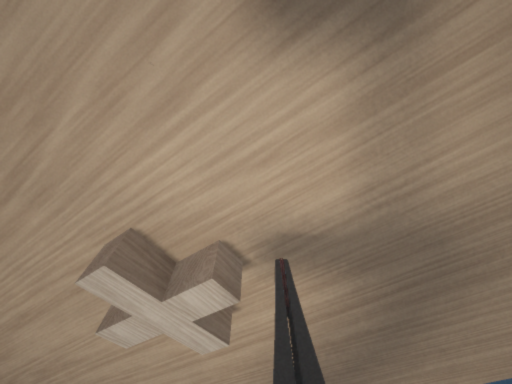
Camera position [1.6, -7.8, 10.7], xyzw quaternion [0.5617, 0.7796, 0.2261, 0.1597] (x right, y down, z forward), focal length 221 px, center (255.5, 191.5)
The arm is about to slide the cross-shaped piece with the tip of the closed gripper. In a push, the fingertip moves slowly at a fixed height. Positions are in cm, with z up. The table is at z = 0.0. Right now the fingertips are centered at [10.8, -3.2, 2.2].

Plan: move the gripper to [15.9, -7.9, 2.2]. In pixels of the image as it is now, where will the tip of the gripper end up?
[184, 298]

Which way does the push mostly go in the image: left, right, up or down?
left

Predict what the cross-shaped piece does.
It slides along with almost no turn.
